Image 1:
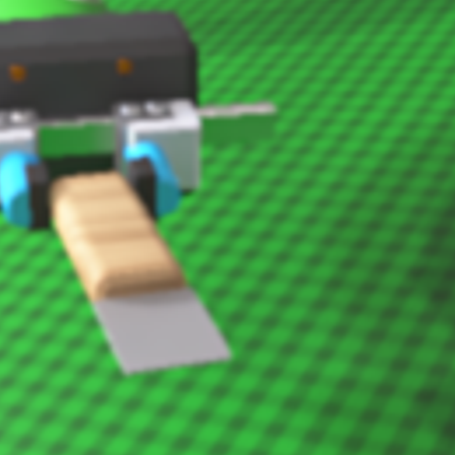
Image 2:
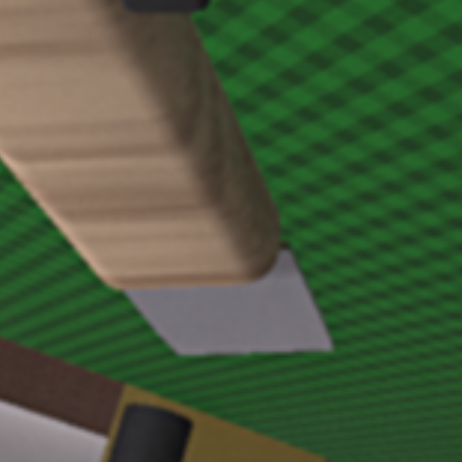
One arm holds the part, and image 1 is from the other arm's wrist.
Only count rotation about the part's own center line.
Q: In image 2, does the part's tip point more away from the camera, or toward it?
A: Away
